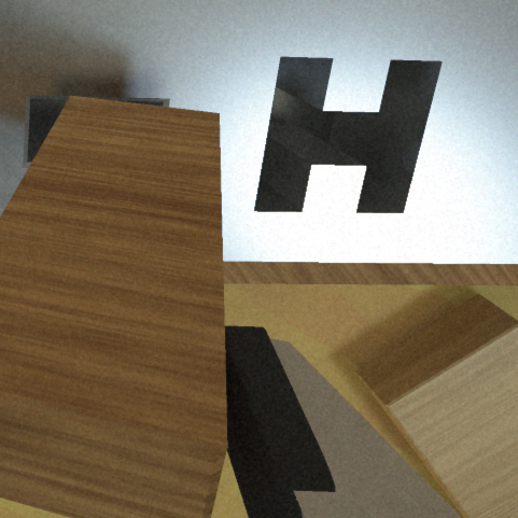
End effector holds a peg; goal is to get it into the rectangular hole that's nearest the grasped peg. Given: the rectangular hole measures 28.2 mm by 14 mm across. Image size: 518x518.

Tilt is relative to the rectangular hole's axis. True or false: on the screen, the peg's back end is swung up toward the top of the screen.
False
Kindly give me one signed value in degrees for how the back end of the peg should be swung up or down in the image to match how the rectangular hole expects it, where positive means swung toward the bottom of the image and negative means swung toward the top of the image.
-6°
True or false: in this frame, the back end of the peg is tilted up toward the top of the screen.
False
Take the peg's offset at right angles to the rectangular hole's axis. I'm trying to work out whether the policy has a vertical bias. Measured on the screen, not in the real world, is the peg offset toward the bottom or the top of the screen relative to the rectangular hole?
Top
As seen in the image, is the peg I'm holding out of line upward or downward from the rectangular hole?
upward
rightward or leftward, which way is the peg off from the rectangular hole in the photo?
rightward
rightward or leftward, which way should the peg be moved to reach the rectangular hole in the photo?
leftward
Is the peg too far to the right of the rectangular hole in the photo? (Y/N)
Y
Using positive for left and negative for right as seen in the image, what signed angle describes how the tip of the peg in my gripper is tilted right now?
-19°
